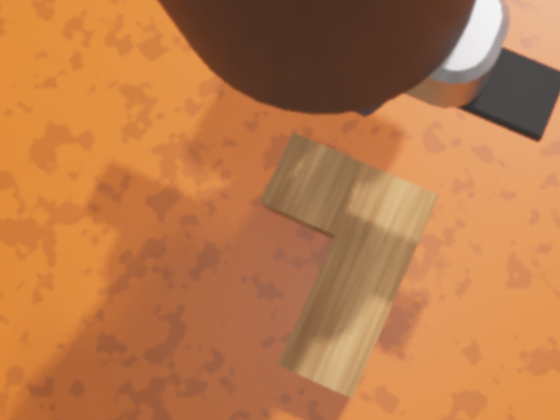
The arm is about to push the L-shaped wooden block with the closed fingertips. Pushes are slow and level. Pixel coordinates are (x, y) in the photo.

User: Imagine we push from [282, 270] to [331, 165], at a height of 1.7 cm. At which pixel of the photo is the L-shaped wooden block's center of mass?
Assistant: [348, 253]

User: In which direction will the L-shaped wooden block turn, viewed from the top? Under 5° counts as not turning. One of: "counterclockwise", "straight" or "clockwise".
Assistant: clockwise
